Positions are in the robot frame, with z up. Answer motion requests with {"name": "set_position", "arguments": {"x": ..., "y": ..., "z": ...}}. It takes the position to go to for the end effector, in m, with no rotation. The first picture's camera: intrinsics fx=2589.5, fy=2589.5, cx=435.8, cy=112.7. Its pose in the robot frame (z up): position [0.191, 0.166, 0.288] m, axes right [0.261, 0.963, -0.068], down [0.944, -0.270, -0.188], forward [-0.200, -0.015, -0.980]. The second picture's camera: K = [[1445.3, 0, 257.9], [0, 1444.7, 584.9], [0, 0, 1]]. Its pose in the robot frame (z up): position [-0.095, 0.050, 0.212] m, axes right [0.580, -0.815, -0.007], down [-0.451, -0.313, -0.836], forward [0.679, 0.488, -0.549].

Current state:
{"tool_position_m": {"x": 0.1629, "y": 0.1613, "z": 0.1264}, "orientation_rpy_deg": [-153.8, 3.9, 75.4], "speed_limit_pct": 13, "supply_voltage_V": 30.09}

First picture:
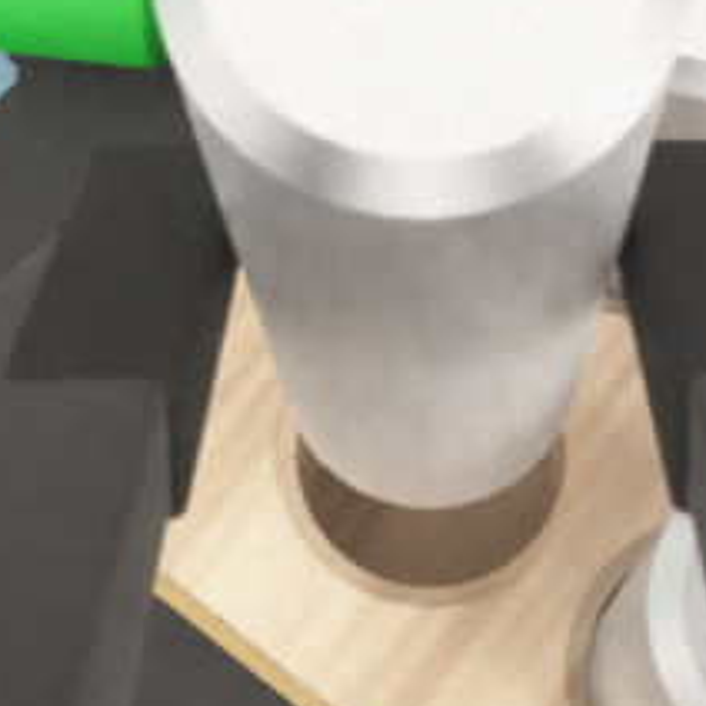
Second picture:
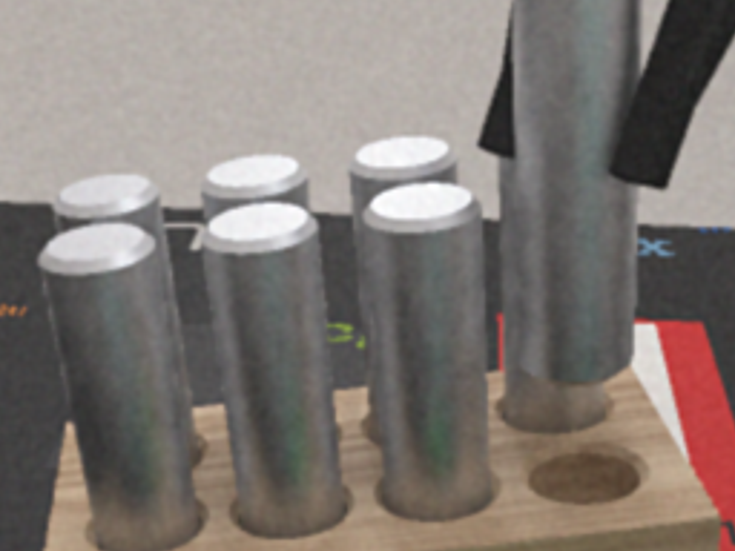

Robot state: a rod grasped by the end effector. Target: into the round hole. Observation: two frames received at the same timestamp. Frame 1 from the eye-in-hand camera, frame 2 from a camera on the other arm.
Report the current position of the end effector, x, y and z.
{"x": 0.1629, "y": 0.1613, "z": 0.1264}
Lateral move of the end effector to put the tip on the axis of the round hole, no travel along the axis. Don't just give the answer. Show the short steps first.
Now at {"x": 0.1629, "y": 0.1613, "z": 0.1264}
Move by {"x": 0.0026, "y": -0.0007, "z": 0.0002}
x: 0.1629 + 0.0026 = 0.1655
y: 0.1613 - 0.0007 = 0.1606
z: 0.1264 + 0.0002 = 0.1266
Final answer: {"name": "set_position", "arguments": {"x": 0.1655, "y": 0.1606, "z": 0.1266}}
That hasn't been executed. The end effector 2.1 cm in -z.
{"name": "set_position", "arguments": {"x": 0.1629, "y": 0.1613, "z": 0.1054}}
